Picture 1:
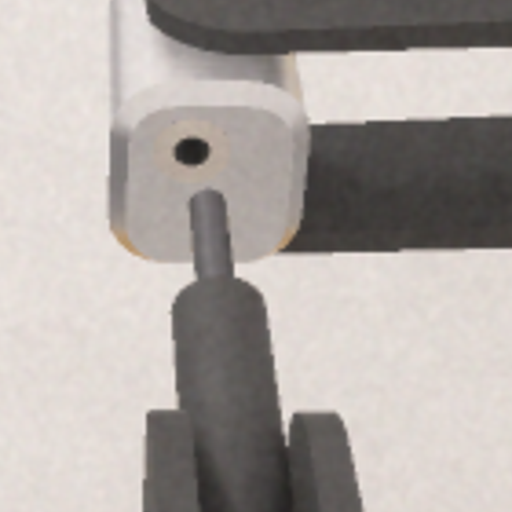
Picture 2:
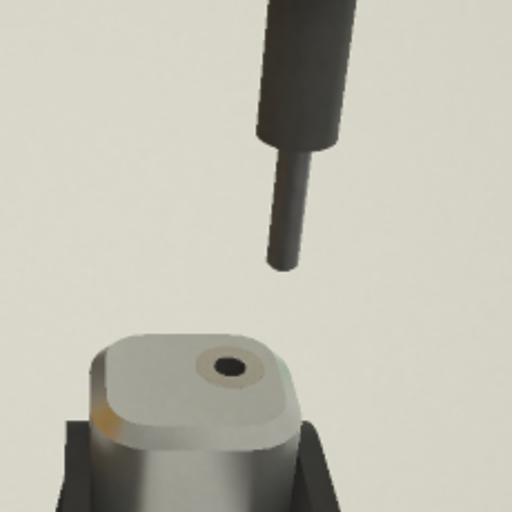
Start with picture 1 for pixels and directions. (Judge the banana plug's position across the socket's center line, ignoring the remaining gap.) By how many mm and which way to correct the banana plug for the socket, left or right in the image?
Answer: 1.1 mm left

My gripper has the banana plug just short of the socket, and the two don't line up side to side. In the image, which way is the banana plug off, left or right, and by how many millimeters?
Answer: Right, 1.1 mm

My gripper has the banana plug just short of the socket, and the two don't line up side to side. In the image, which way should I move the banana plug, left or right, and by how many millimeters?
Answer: Left, 1.1 mm

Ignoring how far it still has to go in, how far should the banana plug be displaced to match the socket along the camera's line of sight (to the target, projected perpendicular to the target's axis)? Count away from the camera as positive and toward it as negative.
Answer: +5.2 mm

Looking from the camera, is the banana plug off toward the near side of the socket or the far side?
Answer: Near side

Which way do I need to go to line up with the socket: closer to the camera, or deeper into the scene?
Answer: Deeper into the scene.
